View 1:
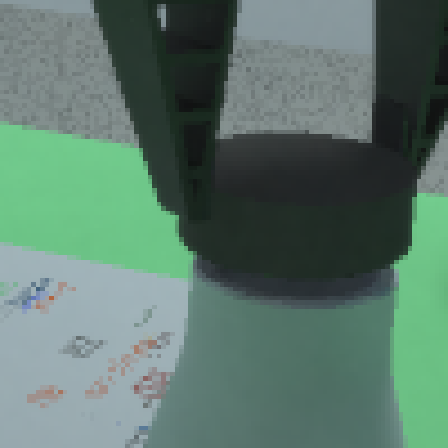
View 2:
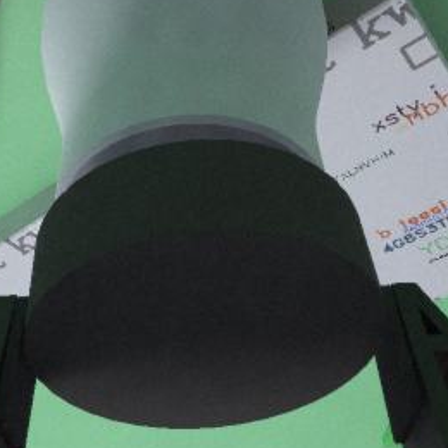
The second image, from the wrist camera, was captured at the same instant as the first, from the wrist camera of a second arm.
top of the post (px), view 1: x=295, y=265
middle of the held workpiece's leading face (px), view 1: x=294, y=236
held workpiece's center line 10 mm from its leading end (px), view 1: x=297, y=191
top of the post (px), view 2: x=194, y=227
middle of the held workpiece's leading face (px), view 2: x=200, y=260
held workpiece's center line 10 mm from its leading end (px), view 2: x=205, y=315
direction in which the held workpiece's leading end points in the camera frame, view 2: [-0.07, -0.74, 0.67]
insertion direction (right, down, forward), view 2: [-0.05, -0.74, 0.67]
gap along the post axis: 7 mm
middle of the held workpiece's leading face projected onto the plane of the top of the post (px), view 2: x=198, y=228
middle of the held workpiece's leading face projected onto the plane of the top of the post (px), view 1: x=291, y=265

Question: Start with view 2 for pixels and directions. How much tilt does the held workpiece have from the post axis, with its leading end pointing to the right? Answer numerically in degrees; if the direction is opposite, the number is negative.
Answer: -1

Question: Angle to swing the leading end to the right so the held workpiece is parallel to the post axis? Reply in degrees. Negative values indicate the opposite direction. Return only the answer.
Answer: 1
